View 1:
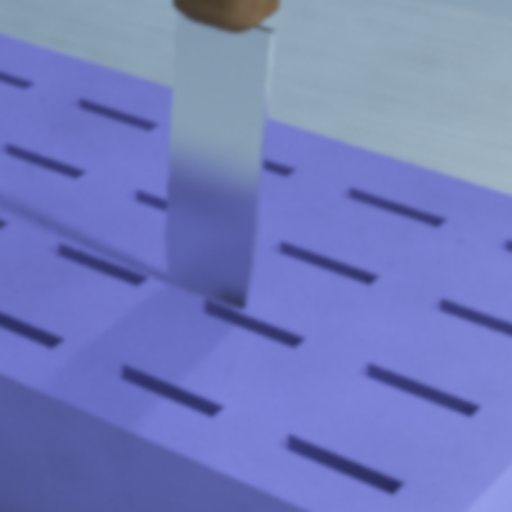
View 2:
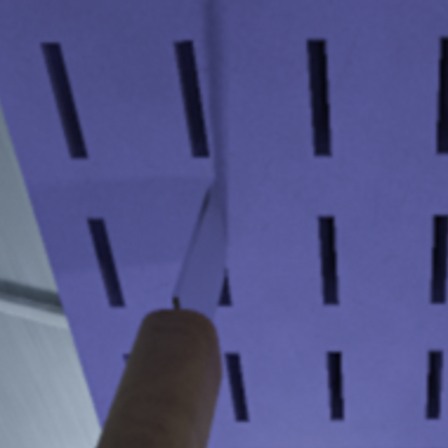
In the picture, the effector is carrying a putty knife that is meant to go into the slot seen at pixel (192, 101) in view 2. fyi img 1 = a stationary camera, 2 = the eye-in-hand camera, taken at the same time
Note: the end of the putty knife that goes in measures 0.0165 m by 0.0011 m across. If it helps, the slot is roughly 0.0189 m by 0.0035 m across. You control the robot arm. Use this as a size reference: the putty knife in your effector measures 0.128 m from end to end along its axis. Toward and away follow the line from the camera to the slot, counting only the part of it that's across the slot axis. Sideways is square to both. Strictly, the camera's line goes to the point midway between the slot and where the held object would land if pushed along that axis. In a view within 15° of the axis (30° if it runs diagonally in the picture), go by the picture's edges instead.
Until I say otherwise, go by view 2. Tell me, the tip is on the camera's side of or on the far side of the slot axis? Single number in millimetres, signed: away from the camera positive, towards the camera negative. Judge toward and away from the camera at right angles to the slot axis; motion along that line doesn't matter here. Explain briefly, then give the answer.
View 2: tip at (220, 218), slot at (192, 101)
View 1: tip at (206, 293), slot at (97, 264)
Let g be the gap along the axis, d the offset away from view 2's camera, and s the offset to the right in view 2
s ≈ 11.7 mm
In view 2 it looks 15.0 mm out along the axis: 0.33 g + 0.94 d - 0.09 s = 15.0
In view 1 it looks -4.5 mm out along the axis: 0.85 g - 0.47 d + 0.23 s = -4.5
Solving: g = 0.8 mm, d = 16.8 mm
=> 16.8
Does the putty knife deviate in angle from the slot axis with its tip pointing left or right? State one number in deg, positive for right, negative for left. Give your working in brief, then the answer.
Tip at (220, 218)
50 mm back along its center line: (183, 349)
If it were straight, that would be at (183, 349)
The difference has a component of 0.0 px left
At about 6.52 px/mm, that's 0.0 / 6.52 = 0.0 mm
Its back end leans asin(0.0 / 50) = 0° that way
=> 0
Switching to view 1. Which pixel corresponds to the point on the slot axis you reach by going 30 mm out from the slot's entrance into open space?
(101, 104)
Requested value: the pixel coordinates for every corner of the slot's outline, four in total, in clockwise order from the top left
(46, 250), (58, 242), (149, 277), (137, 286)
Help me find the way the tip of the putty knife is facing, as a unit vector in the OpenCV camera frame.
[0.04, 0.82, 0.57]
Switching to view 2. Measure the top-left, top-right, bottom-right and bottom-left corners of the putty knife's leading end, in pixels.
(214, 179), (216, 179), (227, 254), (224, 254)
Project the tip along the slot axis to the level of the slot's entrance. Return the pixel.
(221, 216)
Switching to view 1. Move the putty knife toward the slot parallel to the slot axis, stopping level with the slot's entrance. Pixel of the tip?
(206, 298)
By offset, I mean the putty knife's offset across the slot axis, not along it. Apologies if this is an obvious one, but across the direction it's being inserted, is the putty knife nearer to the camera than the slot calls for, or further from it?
nearer
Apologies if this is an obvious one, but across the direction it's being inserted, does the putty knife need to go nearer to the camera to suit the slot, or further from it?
further
